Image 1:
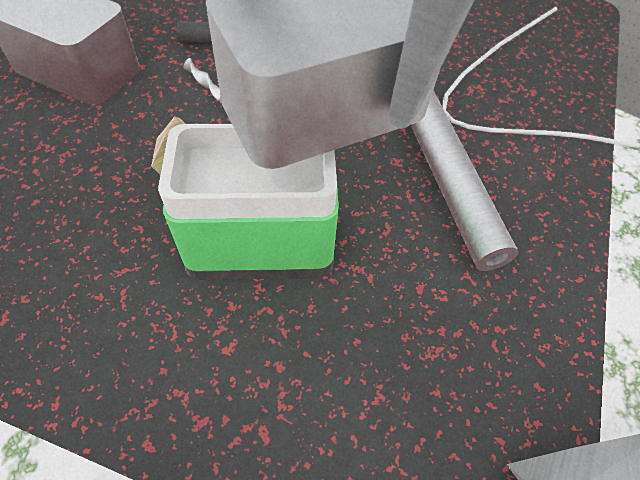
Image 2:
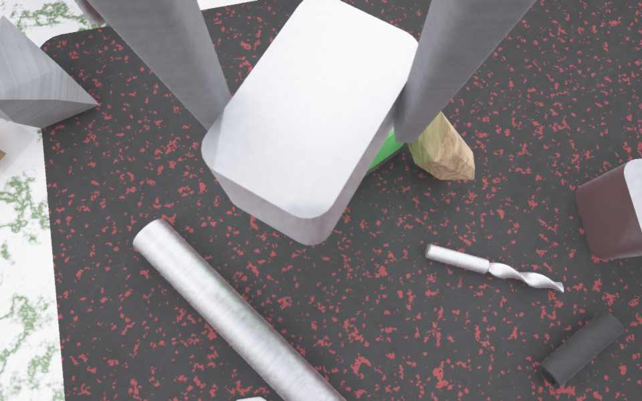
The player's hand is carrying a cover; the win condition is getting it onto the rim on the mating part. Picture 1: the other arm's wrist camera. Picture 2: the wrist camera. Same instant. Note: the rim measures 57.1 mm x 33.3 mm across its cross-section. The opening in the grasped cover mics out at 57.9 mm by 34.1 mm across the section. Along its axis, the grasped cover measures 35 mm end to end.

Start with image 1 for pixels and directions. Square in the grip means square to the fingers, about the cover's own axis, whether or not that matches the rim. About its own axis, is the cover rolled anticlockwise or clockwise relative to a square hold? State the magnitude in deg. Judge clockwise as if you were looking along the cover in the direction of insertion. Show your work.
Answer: Across its bottom, its midline runs from (235,131) to (405,80)
Square in the fingers, that would run from (268,163) to (371,54)
So it's rolled about 31° clockwise
Answer: 31° clockwise
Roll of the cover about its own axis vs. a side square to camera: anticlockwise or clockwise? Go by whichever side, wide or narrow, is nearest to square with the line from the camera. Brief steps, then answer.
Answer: Across its bottom, its midline runs from (235,131) to (405,80)
Square to the camera, that would run from (230,96) to (418,112)
So it's rolled about 29° anticlockwise
Answer: anticlockwise
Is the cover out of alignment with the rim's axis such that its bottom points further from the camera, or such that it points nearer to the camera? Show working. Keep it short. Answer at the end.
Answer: If it were straight, the cover would be seen about 49° from end-on
It's seen about 47° from end-on
Its top leans 49 - 47 = 2° nearer to the camera, so its bottom points further from the camera
Answer: further
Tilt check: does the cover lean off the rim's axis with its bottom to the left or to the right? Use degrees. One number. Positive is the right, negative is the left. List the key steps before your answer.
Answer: Bottom at (324,104)
30 mm back along its center line: (331,23)
If it were straight, that would be at (328,20)
The difference has a component of 2.4 px to the right
At about 3.59 px/mm, that's 2.4 / 3.59 = 0.7 mm
Its top leans asin(0.7 / 30) = 1° that way, so its bottom points to the left
Answer: -1
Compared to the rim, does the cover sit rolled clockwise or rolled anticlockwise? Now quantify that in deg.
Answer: 23° anticlockwise
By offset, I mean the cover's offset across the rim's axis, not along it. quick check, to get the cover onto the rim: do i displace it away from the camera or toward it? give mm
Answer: toward the camera, 11.6 mm
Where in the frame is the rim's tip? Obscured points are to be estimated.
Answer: (249,158)
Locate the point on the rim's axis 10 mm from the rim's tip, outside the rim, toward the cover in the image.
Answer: (247,137)
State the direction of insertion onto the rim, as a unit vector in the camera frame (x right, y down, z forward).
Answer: [-0.03, 0.55, 0.83]
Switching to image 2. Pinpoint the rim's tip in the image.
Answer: (348,102)
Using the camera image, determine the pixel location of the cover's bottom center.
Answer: (316,149)
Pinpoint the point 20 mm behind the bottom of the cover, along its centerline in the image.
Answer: (315,122)
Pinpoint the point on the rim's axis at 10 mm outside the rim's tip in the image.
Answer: (351,89)
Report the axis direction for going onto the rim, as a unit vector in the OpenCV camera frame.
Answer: [-0.04, 0.27, 0.96]
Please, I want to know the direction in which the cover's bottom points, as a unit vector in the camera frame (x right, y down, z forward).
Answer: [0.00, 0.29, 0.96]
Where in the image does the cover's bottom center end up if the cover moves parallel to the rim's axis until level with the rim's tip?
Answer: (315,162)
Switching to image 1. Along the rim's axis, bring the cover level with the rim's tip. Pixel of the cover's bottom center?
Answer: (323,132)
